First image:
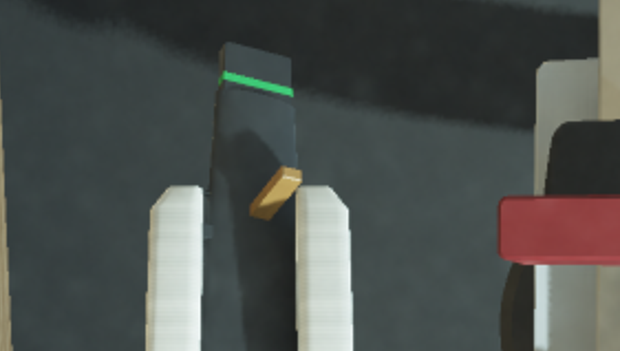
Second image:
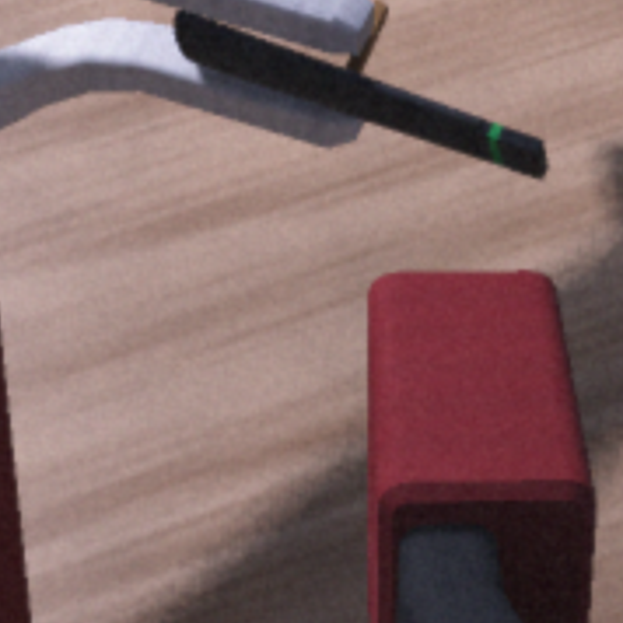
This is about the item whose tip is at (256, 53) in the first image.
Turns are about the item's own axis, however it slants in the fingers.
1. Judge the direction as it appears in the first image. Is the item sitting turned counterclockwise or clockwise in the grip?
clockwise
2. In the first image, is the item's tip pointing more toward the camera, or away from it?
away
